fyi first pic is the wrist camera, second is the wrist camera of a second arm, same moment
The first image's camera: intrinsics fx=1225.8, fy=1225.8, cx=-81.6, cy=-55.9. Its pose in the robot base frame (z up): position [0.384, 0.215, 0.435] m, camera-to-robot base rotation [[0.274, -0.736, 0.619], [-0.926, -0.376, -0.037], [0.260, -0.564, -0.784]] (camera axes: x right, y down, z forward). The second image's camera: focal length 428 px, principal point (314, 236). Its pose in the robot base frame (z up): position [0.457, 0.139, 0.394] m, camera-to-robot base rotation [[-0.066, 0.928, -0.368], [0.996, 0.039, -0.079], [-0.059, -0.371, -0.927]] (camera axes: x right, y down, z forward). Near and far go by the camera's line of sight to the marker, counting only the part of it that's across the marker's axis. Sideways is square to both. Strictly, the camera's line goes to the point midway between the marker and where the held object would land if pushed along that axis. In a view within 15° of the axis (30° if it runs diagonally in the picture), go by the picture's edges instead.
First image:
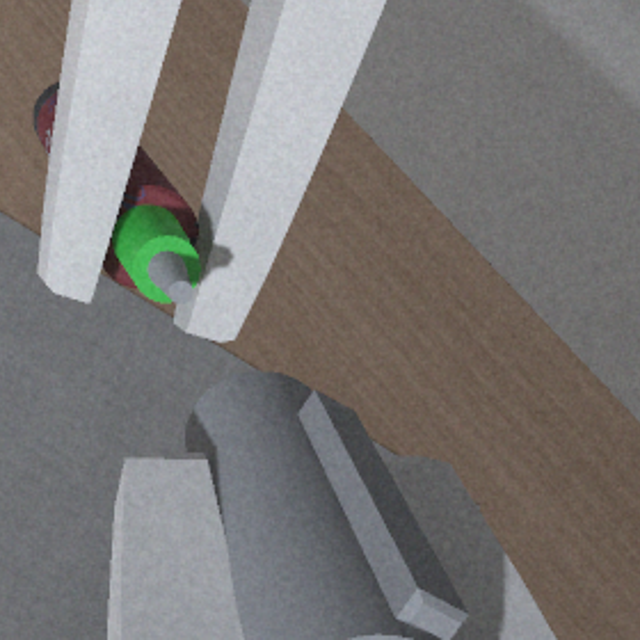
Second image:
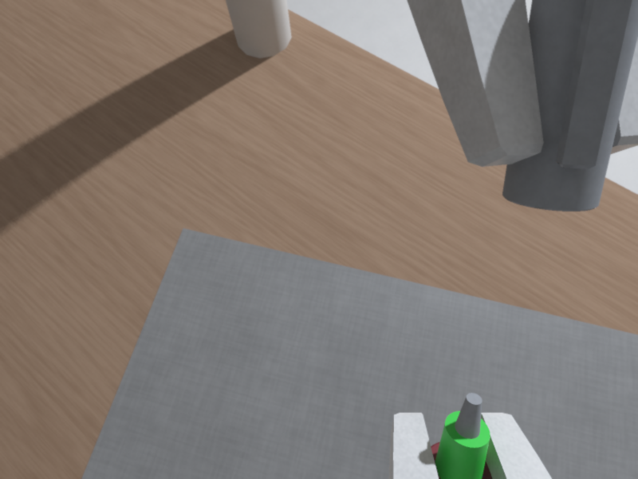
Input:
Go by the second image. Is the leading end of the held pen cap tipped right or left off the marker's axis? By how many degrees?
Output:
Right, 3°
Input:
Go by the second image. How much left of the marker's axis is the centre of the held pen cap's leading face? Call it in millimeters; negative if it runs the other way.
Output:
-4
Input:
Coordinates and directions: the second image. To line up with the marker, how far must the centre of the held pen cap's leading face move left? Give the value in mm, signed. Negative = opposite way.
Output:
+4
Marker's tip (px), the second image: (474, 398)
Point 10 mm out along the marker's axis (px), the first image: (201, 323)
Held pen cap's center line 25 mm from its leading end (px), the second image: (584, 9)
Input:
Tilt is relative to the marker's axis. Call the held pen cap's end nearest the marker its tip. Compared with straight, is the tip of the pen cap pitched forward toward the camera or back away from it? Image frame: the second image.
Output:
The tip is pitched forward toward the camera.
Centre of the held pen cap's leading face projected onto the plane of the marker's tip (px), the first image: (158, 272)
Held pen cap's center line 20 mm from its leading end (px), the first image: (325, 601)
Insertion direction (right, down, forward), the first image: [-0.01, -0.07, 1.00]
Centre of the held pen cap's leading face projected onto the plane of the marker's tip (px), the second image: (494, 405)
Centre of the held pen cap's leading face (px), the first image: (257, 435)
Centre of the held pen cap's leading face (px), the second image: (548, 200)
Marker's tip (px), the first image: (181, 292)
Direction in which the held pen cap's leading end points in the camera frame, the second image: [-0.01, 0.94, 0.33]
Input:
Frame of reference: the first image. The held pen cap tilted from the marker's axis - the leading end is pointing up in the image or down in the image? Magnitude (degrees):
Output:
Up, 7°
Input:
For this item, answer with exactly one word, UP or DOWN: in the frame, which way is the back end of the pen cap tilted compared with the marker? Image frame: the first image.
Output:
DOWN
